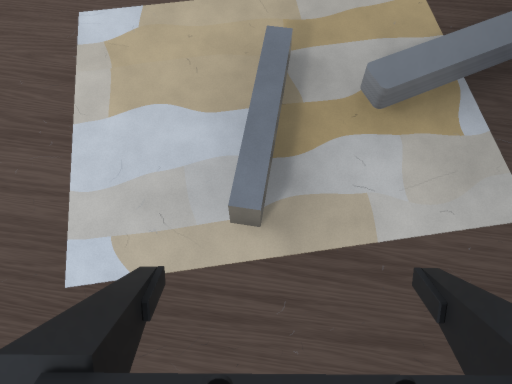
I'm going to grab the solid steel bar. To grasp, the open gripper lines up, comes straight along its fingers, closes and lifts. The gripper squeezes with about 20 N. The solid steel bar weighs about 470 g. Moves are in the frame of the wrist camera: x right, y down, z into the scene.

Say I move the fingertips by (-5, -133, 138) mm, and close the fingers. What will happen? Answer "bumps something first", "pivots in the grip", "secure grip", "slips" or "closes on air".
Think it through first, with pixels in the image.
Open fingertips: (201, 24) and (327, 25)
Their height above the table: 44 mm
Way in: clear.
Between the pads: nothing. They close 27 mm short of it.
Answer: closes on air

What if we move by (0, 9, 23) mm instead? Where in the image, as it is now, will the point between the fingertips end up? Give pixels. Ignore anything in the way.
(284, 288)

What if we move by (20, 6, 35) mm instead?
(332, 273)

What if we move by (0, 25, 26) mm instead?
(283, 328)

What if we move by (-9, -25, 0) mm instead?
(262, 197)
